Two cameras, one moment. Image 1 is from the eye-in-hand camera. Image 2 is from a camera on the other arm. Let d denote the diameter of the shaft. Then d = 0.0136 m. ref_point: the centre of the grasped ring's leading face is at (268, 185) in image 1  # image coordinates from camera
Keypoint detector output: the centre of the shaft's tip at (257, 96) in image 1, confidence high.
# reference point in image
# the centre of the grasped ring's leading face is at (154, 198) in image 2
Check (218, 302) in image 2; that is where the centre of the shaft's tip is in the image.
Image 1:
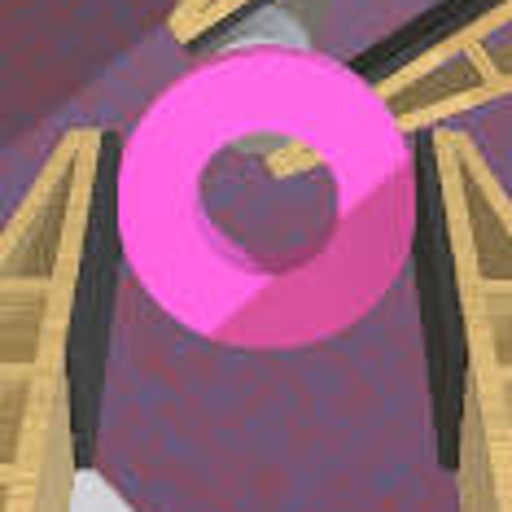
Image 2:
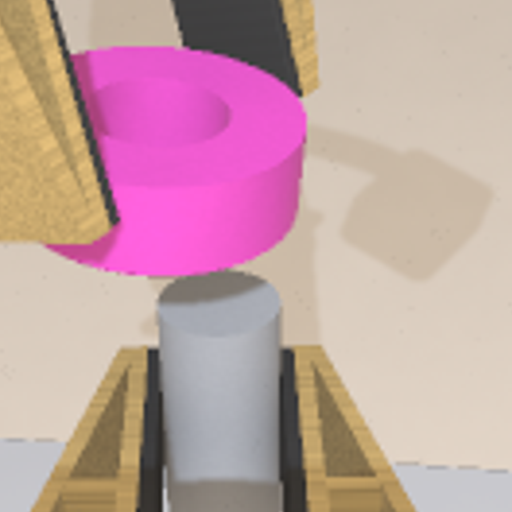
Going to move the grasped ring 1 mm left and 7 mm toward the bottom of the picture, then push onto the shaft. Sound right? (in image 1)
No. That move goes the wrong way. Swing the grasped ring's rear end 5° toward the bottom of the picture, pivoting on its leading end. Shift the grasped ring 1 mm left and 7 mm toward the top of the picture. Then push it straight on.
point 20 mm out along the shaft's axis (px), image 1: (256, 140)
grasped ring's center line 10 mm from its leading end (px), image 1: (266, 204)
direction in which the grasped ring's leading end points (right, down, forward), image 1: [0.02, -0.20, 0.98]
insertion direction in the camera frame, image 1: [-0.01, -0.28, 0.96]
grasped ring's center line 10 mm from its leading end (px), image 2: (157, 113)
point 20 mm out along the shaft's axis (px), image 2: (214, 136)
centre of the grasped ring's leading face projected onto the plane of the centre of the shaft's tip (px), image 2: (158, 288)
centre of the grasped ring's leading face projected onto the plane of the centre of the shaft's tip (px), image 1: (268, 157)

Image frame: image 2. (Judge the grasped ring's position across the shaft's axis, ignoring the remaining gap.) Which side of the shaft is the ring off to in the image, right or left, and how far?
Left, 7 mm

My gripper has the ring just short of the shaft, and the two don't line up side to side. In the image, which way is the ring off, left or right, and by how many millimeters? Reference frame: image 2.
Left, 7 mm

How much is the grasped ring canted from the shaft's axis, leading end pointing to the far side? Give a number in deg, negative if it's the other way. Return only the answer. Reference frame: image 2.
+2

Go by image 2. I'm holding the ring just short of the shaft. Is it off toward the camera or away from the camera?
It's off away from the camera.

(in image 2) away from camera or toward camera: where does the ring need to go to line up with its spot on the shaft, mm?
toward camera, 3 mm
